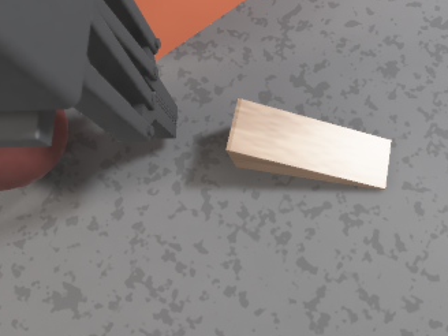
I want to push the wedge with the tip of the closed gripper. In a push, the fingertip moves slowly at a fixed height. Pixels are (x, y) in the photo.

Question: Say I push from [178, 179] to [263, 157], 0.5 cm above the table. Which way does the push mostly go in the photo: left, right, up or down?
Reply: right

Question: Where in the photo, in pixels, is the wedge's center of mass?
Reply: [293, 145]

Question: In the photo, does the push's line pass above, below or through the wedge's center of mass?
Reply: Through it

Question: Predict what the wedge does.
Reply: It slides along with almost no turn.
